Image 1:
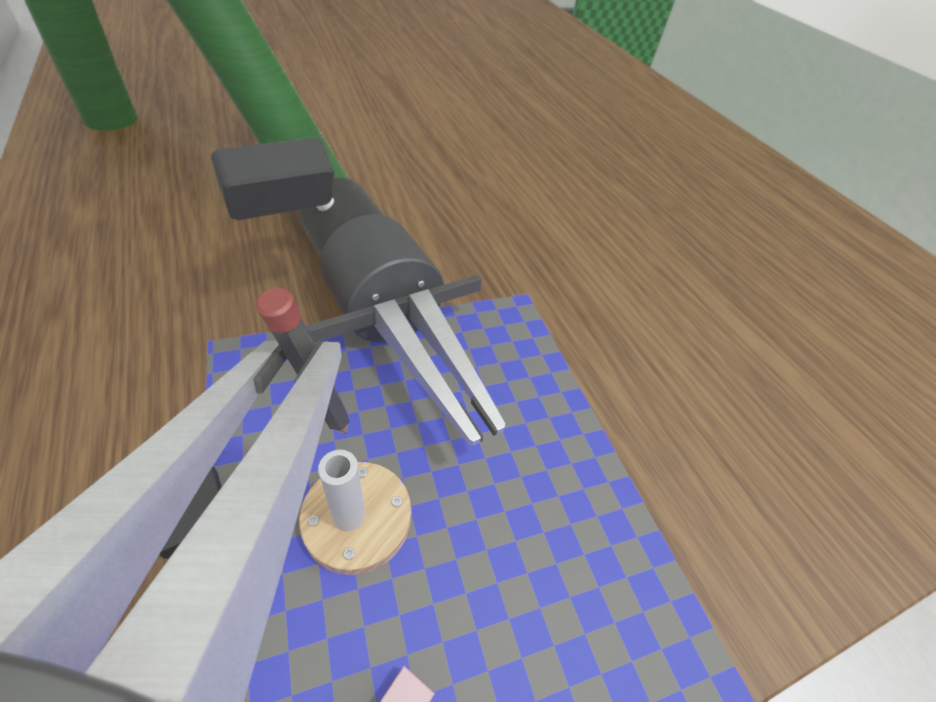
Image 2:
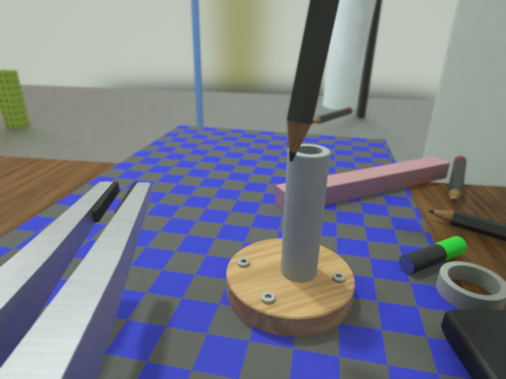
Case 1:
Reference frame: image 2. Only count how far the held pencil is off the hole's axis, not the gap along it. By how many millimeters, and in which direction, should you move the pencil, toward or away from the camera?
16.4 mm away from the camera
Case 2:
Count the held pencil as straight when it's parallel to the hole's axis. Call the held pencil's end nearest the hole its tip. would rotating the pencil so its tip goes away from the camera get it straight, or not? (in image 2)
yes
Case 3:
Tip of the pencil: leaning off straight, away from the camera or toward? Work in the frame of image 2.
Toward
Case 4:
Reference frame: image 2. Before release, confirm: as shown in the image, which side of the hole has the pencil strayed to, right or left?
Left
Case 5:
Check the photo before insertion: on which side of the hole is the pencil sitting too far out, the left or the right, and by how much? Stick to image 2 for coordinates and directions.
The left, 6.8 mm
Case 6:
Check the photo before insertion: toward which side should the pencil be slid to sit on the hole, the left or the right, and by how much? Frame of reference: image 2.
The right, 6.8 mm
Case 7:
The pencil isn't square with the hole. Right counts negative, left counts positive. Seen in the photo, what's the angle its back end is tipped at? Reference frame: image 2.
-8°
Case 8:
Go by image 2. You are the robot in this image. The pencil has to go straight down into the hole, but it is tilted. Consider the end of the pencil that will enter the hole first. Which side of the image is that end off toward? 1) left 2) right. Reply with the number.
1
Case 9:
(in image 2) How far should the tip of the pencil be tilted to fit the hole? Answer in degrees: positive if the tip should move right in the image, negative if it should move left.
+8°
